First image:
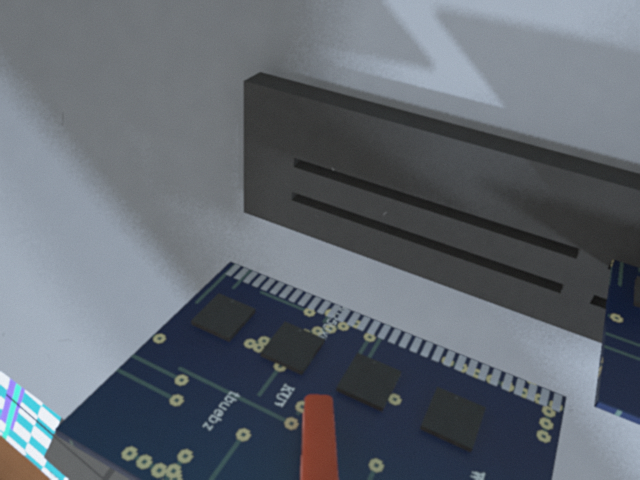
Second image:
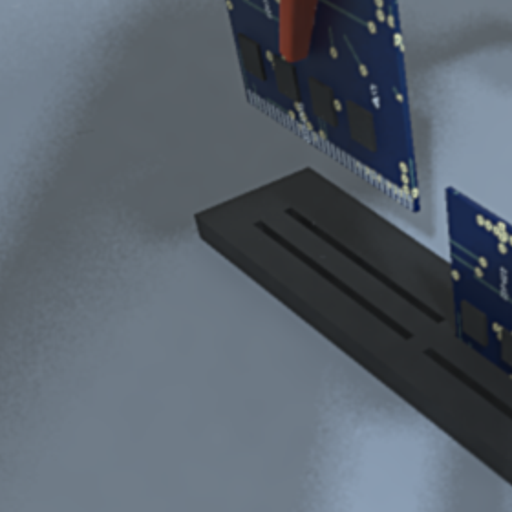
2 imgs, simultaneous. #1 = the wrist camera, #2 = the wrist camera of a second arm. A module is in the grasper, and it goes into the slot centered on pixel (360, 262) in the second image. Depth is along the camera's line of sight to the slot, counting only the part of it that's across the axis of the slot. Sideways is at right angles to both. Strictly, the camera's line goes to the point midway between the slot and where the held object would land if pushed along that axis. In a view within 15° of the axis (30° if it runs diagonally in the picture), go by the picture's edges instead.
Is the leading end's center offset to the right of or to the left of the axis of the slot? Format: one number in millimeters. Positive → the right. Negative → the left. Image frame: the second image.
-3.3
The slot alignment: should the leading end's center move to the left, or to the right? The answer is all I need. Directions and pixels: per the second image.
right
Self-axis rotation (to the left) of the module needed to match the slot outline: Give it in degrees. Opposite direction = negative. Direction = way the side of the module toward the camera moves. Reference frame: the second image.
0.0
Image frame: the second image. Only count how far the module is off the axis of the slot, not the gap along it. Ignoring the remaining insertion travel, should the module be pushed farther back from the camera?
Yes.
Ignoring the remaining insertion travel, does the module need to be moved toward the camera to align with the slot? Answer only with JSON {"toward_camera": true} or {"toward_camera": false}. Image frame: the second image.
{"toward_camera": false}
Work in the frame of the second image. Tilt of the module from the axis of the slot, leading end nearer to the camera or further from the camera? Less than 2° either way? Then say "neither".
neither
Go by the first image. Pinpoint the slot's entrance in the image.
[424, 204]
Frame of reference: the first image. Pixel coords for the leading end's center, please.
[381, 324]
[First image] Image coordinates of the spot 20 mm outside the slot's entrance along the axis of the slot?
[392, 250]
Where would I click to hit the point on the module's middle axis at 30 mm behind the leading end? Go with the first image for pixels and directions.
[304, 453]
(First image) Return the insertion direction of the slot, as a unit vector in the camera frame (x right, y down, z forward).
[0.45, -0.51, 0.73]
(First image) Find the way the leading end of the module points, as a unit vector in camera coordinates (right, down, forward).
[0.45, -0.52, 0.72]
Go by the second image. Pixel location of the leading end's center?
[329, 153]
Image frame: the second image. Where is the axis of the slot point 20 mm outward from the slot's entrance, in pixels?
[349, 191]
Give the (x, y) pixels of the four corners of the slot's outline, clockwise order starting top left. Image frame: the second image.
[283, 211], [291, 207], [445, 318], [437, 323]
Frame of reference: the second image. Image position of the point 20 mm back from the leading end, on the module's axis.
[314, 67]
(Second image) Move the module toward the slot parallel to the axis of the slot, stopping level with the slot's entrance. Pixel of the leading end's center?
[349, 278]
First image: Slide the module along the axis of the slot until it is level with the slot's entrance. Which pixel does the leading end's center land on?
[435, 233]
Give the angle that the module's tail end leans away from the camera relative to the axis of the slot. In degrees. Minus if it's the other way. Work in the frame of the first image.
0.5
